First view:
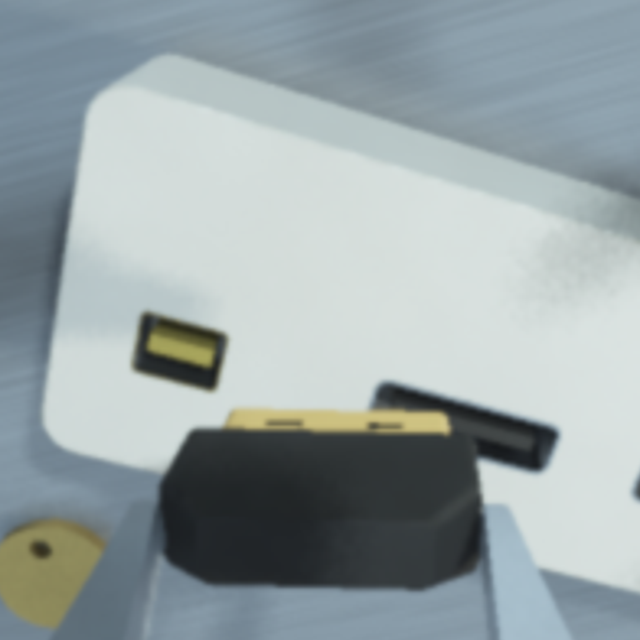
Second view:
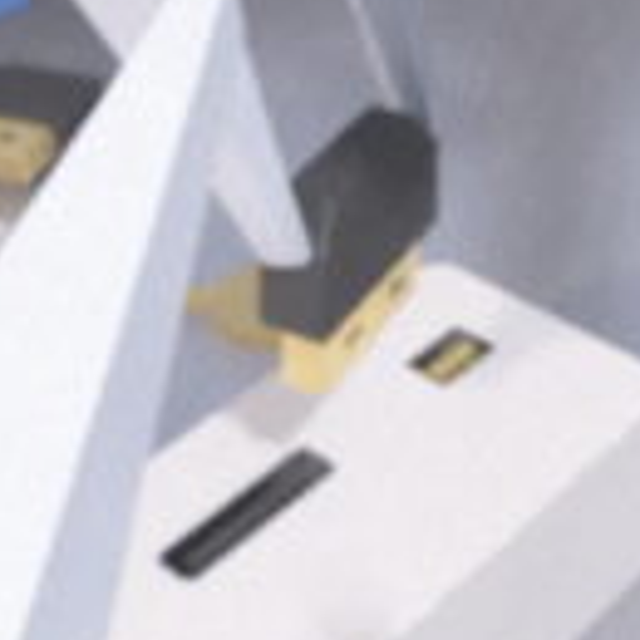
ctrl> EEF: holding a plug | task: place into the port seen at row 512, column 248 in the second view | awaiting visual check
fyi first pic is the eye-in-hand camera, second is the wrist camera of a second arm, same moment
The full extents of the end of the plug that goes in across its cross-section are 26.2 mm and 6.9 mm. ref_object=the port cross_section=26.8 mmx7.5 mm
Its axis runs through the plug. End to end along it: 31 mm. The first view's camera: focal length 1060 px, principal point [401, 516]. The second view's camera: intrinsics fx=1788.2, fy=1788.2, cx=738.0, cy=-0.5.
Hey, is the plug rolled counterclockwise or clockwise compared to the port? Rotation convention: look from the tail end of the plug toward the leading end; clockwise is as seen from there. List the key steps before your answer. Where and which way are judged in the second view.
Across its leading end, its midline runs from [330, 326] to [374, 340]
Matched to the port, that would run from [335, 322] to [370, 344]
So it's rolled about 16° counterclockwise
Final answer: counterclockwise

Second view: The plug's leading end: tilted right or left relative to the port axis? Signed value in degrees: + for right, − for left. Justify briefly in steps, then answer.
Leading end at [352, 333]
30 mm back along its center line: [352, 156]
If it were straight, that would be at [333, 156]
The difference has a component of 18.8 px right
At about 7.78 px/mm, that's 18.8 / 7.78 = 2.4 mm
Its tail end leans asin(2.4 / 30) = 5° that way, so its leading end points left
Final answer: -5

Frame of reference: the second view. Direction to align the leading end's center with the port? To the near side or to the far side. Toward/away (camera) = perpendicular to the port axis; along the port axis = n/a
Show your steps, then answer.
The second view: leading end at [352, 333], port at [248, 512]
The first view: leading end at [338, 436], port at [463, 428]
Let g be the gap along the axis, d the offset away from the second view's camera, and s the offset to the right in the second view
s ≈ 17.0 mm
In the second view it looks 20.7 mm out along the axis: 0.72 g + 0.7 d - 0.03 s = 20.7
In the first view it looks -15.0 mm across the axis (right is positive): -0.91 d - 0.42 s = -15.0
Solving: g = 21.1 mm, d = 8.6 mm
Final answer: near side
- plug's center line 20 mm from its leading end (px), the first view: [324, 505]
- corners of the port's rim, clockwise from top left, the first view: [380, 380], [561, 429], [542, 474], [365, 427]
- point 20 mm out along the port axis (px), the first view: [475, 495]
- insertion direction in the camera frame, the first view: [-0.02, -0.49, 0.87]
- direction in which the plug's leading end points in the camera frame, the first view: [0.01, -0.43, 0.90]
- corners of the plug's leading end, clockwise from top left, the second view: [378, 274], [420, 287], [324, 398], [279, 383]
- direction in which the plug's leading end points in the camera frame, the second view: [-0.10, 0.87, 0.49]
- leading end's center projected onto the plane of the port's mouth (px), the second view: [364, 446]
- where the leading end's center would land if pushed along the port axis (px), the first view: [342, 371]

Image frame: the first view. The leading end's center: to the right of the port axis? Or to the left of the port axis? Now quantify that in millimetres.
16.4 mm left
